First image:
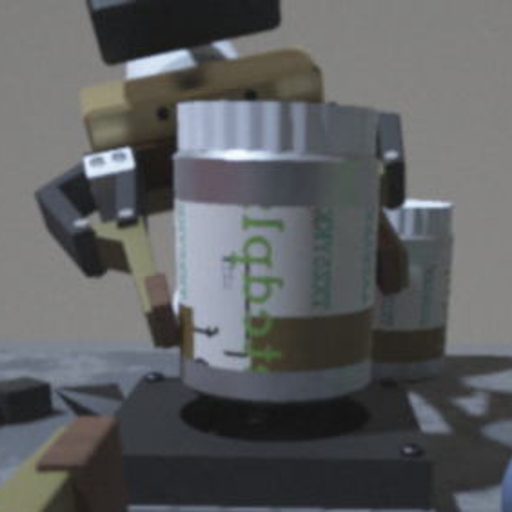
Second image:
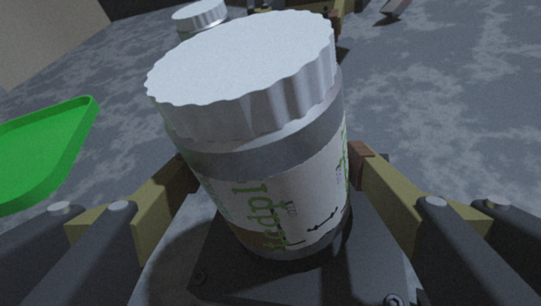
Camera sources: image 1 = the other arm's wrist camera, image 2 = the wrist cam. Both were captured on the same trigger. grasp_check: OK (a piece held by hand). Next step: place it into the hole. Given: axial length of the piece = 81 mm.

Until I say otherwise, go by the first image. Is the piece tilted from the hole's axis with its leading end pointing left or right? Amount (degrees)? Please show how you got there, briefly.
Leading end at [275, 381]
50 mm back along its center line: [277, 218]
If it were straight, that would be at [276, 218]
The difference has a component of 0.4 px right
At about 3.35 px/mm, that's 0.4 / 3.35 = 0.1 mm
Its top leans asin(0.1 / 50) = 0° that way
=> 0°
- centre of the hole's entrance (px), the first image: [275, 411]
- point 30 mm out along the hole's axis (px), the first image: [275, 319]
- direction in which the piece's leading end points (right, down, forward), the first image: [-0.02, 0.94, 0.33]
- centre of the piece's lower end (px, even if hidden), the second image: [288, 203]
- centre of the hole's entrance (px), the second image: [292, 214]
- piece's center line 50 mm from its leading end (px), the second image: [262, 127]
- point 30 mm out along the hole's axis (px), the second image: [280, 178]
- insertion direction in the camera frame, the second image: [0.24, 0.70, 0.67]
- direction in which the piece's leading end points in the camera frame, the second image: [0.24, 0.70, 0.67]
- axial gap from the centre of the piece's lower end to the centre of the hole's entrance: 10.3 mm
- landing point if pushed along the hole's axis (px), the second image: [292, 214]
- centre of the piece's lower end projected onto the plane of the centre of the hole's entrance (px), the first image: [275, 412]
